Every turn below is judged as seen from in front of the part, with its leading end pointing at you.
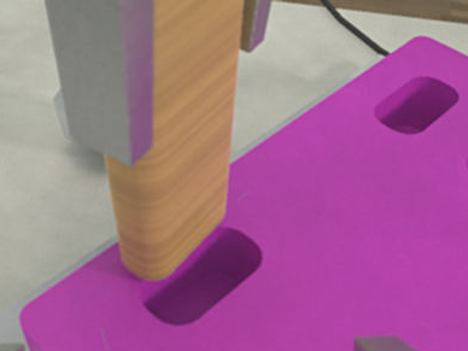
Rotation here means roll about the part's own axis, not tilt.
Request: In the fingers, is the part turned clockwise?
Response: No
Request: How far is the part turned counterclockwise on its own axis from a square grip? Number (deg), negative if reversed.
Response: +5
